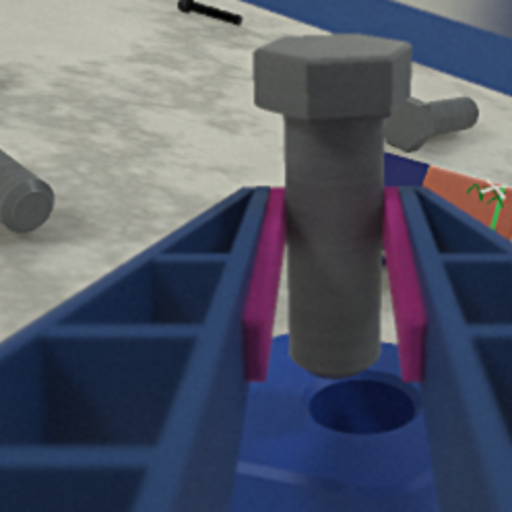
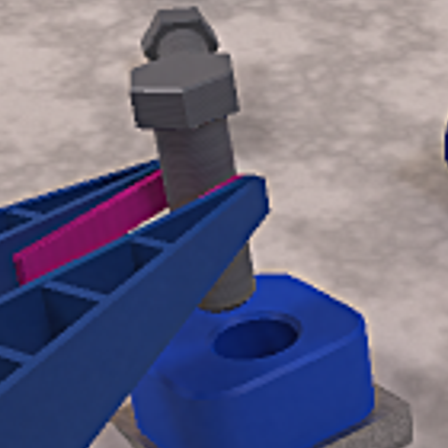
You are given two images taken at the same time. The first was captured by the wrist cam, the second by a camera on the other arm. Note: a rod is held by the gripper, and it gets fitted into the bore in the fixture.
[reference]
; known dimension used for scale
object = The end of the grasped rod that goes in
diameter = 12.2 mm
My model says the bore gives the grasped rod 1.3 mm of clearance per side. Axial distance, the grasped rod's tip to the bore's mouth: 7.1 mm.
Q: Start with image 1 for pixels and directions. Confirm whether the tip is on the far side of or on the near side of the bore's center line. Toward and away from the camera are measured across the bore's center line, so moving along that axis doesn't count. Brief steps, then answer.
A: Image 1: tip at (334, 363), bore at (361, 399)
Image 2: tip at (223, 300), bore at (254, 334)
Let g be the gap along the axis, d the offset away from image 1's camera, and s the offset to the right in image 1
s ≈ -3.7 mm
In image 1 it looks 4.7 mm out along the axis: 0.85 g + 0.52 d + 0.01 s = 4.7
In image 2 it looks -4.3 mm across the axis (right is positive): 0.69 d + 0.72 s = -4.3
Solving: g = 7.0 mm, d = -2.4 mm
Final answer: Near side

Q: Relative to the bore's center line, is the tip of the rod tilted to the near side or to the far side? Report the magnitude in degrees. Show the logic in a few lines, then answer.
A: If it were straight, the rod would be seen about 61° from end-on
It's seen about 60° from end-on
Its back end leans 61 - 60 = 1° to the near side, so its tip points to the far side
Final answer: Far side, 1 deg
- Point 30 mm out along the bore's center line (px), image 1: (364, 194)
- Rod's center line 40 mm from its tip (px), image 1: (333, 64)
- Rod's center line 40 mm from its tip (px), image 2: (182, 82)
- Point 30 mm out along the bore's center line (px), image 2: (228, 176)
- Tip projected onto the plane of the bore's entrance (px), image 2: (229, 336)
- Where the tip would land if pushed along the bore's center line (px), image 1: (334, 409)
